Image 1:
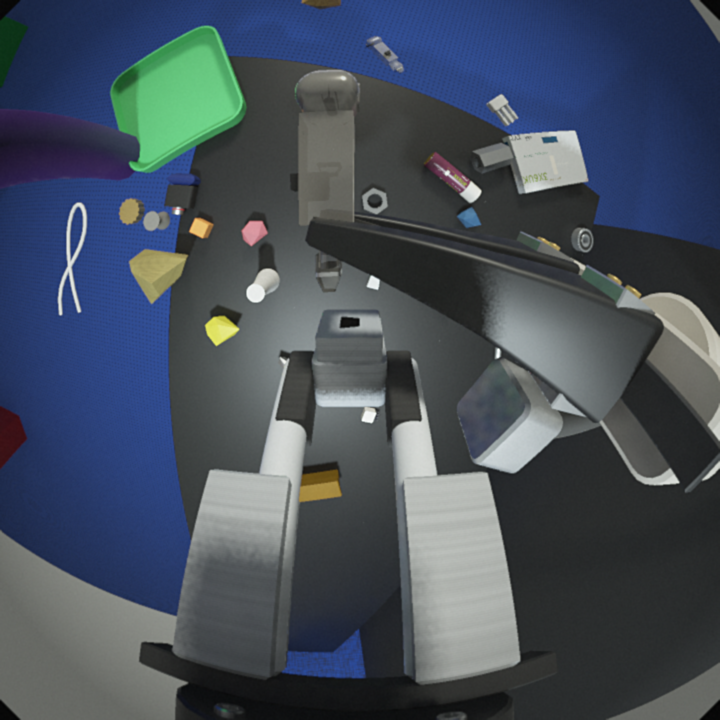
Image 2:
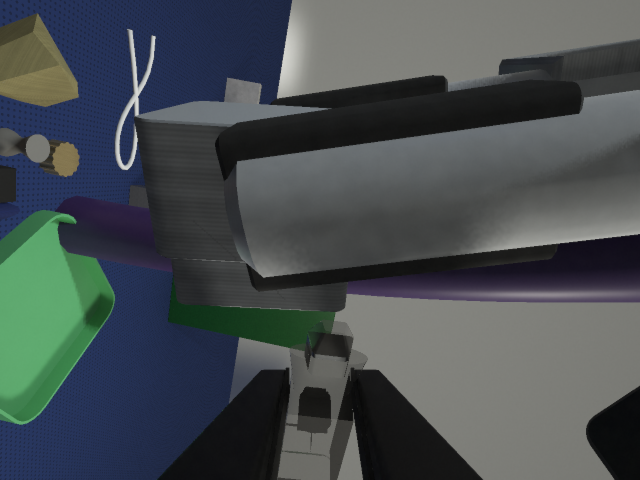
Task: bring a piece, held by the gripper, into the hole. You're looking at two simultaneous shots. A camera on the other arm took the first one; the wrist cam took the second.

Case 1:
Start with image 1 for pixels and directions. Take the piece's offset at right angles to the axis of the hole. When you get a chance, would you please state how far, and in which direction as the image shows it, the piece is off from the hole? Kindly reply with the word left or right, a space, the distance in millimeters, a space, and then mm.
left 6 mm

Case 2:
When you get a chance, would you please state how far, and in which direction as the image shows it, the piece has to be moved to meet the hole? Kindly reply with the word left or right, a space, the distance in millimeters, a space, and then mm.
right 6 mm

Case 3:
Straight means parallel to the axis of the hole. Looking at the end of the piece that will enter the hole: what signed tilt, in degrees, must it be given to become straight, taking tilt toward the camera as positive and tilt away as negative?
-5°

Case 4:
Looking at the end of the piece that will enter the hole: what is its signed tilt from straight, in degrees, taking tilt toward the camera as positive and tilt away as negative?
5°

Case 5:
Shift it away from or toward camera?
Away

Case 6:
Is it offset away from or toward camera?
Toward
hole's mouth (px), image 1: (349, 322)
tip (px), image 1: (329, 290)
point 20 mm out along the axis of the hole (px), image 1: (349, 260)
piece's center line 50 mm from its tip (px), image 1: (328, 106)
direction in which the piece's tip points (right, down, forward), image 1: [0.00, 0.90, 0.43]
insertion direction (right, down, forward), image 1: [0.00, 0.86, 0.51]
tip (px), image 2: (334, 326)
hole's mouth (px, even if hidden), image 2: (270, 271)
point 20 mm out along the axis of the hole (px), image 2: (270, 364)
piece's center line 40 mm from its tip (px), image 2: (307, 456)
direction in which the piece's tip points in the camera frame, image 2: [0.15, -0.89, -0.43]
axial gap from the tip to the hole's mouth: 14 mm
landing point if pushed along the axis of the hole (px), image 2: (340, 260)
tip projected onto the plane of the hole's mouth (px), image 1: (331, 338)

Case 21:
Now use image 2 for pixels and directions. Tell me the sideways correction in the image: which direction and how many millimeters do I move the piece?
Left, 12 mm

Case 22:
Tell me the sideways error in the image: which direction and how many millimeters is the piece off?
Right, 12 mm

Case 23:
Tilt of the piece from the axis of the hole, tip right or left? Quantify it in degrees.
right, 5 degrees

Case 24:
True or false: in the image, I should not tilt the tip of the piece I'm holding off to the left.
False
